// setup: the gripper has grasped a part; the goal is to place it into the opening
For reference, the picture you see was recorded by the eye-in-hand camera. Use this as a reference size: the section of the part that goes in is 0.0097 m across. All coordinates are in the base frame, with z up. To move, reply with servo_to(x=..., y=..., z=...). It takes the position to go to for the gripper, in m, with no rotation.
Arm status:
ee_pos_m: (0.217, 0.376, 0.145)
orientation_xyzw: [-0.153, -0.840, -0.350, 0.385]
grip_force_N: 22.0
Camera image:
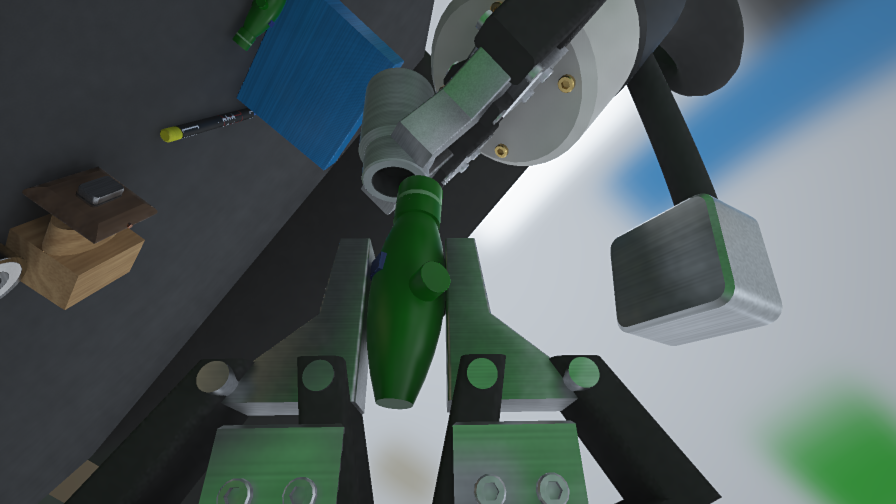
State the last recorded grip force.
22.0 N
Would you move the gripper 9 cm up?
servo_to(x=0.217, y=0.376, z=0.235)
